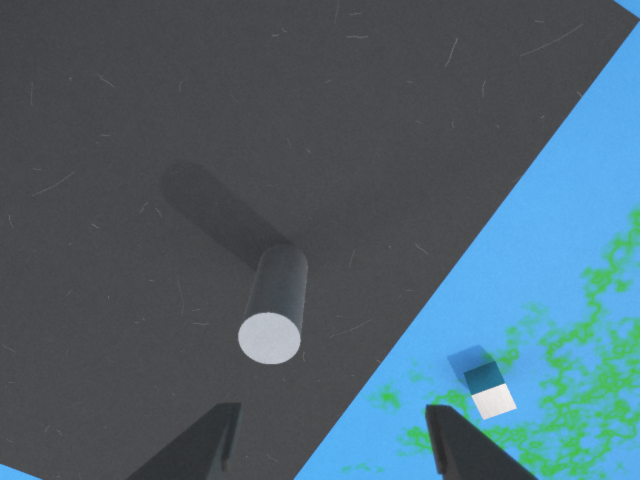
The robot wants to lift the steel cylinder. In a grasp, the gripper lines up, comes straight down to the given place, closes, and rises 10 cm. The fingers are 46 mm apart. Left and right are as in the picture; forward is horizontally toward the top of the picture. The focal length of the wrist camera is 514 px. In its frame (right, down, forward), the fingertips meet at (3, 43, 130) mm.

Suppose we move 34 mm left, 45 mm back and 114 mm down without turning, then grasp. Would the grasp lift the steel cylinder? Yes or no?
Yes

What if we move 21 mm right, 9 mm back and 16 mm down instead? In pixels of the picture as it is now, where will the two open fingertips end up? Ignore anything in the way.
(327, 393) and (488, 395)

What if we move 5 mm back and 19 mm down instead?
(254, 373) and (413, 375)

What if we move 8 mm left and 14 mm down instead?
(222, 370) and (387, 371)
